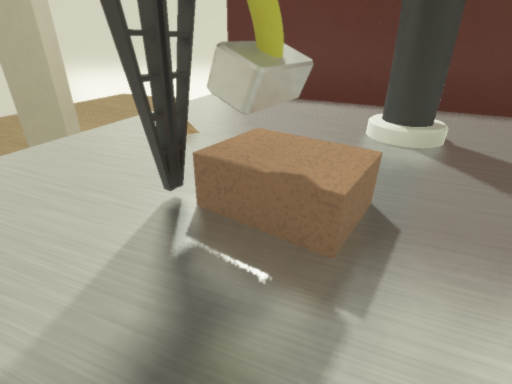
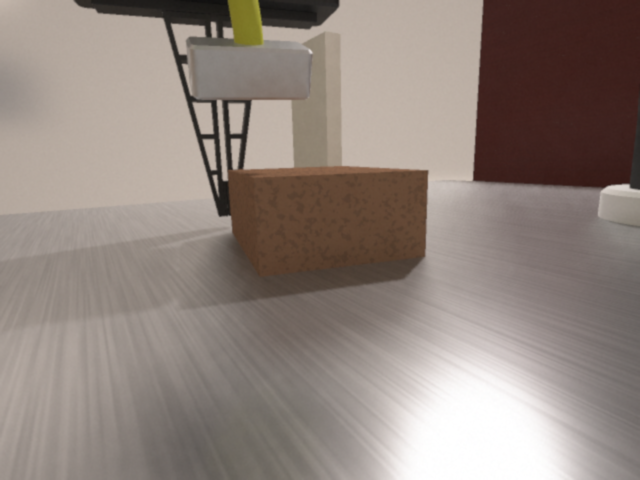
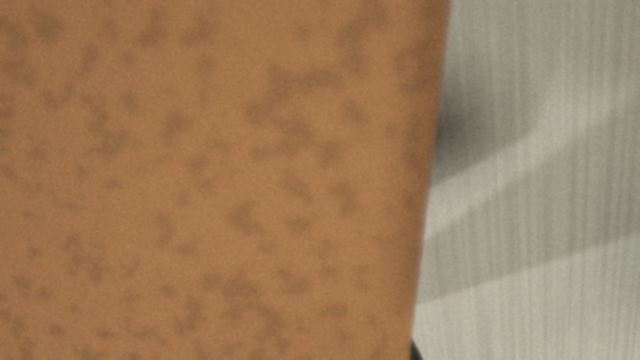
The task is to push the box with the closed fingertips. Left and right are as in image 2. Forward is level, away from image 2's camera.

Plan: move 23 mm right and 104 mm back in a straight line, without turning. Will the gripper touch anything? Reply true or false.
true
